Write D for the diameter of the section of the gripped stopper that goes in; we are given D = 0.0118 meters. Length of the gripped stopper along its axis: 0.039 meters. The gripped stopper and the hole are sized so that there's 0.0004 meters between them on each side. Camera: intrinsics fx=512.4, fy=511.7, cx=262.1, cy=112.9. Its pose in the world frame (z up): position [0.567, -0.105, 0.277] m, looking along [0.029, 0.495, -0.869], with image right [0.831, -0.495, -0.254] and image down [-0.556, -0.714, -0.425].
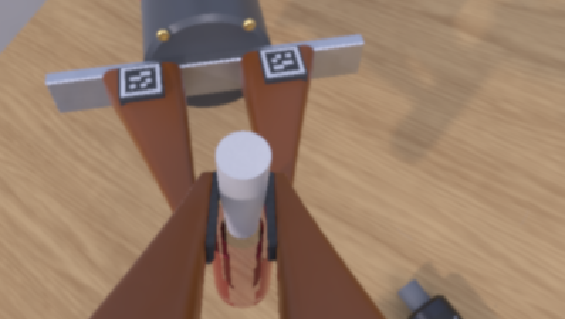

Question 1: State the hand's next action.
It's lined up and straight, so slide it straight in.
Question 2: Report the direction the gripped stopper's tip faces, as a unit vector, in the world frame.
[-0.33, 0.01, -0.94]
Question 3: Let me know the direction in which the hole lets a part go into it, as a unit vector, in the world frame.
[-0.33, -0.01, -0.94]
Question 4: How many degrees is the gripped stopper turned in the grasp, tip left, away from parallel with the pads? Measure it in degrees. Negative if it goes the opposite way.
1
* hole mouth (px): (242, 227)
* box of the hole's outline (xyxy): [220, 207, 263, 248]
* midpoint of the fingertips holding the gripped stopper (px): (243, 178)
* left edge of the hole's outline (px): (220, 228)
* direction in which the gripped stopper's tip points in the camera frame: [-0.04, 0.58, 0.82]
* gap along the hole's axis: 2.3 mm
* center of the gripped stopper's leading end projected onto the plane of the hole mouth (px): (242, 227)
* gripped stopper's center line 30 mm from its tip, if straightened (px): (241, 171)
